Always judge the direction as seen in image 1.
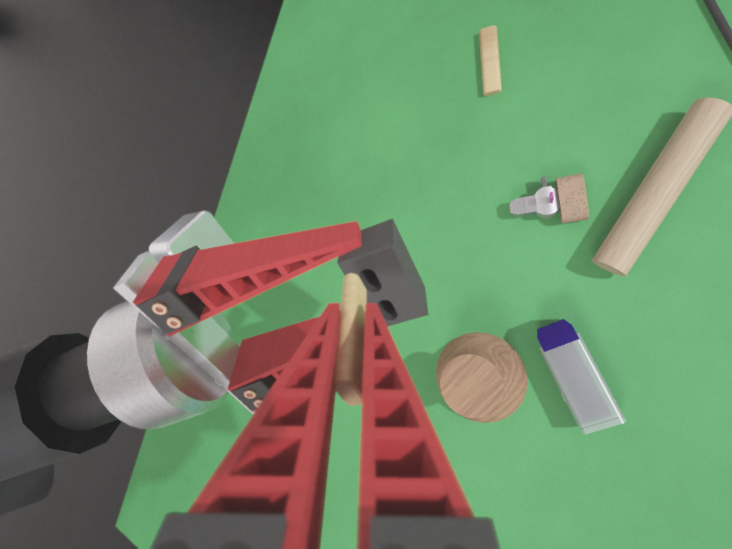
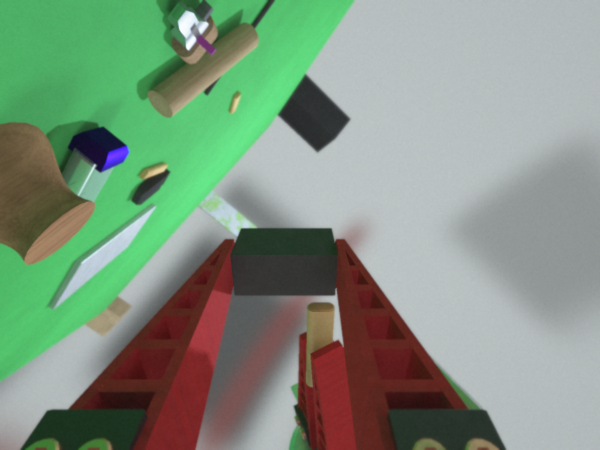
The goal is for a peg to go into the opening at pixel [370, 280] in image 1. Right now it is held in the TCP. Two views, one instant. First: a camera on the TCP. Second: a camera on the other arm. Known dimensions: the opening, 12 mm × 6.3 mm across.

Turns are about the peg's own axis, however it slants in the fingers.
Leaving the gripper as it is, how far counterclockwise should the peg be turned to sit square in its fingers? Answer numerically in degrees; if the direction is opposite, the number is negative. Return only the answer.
-23
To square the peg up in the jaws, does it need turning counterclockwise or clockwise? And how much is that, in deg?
Clockwise, 23°
